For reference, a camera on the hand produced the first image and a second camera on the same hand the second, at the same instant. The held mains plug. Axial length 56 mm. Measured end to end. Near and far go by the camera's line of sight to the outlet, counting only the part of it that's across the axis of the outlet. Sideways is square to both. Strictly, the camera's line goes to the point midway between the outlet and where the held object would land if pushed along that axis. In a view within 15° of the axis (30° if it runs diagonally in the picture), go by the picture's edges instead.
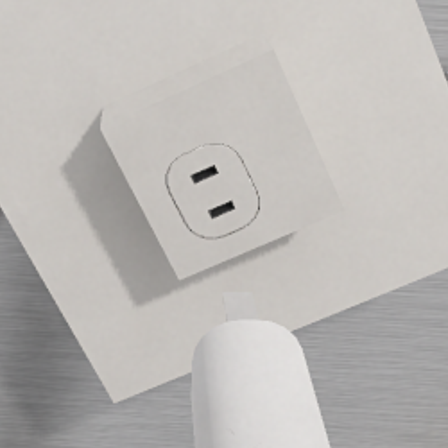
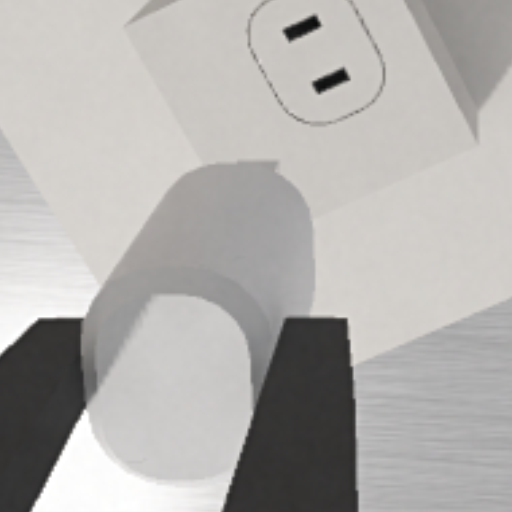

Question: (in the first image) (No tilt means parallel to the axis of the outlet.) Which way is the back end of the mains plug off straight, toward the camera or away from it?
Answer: Away from the camera, by 2°.
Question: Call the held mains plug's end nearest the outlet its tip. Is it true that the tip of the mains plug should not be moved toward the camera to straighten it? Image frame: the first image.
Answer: Yes
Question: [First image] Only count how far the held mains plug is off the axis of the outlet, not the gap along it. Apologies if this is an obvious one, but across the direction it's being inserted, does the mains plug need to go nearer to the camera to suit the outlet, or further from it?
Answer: further
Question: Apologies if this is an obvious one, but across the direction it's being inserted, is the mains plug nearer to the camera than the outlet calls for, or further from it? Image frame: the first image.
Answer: nearer
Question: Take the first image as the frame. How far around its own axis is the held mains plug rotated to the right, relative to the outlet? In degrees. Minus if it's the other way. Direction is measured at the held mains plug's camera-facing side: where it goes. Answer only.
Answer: 26
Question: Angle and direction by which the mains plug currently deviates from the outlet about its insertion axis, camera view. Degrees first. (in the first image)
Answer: 26° clockwise
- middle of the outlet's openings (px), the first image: (213, 192)
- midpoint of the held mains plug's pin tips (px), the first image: (236, 319)
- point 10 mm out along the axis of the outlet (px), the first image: (215, 206)
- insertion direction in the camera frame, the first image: [0.00, -0.30, 0.95]
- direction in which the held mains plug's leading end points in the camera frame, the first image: [0.00, -0.34, 0.94]
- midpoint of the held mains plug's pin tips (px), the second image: (261, 203)
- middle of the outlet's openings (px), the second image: (316, 54)
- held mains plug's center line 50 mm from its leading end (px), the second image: (186, 364)
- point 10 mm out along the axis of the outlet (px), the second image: (310, 69)
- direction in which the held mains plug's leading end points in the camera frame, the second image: [0.00, -0.25, 0.97]
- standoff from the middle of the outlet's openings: 72.7 mm
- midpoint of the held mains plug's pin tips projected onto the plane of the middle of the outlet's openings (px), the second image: (320, 61)
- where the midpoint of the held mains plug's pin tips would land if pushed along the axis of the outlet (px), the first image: (210, 187)
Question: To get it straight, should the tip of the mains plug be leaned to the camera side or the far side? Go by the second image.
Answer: Lean it 2° to the camera side.
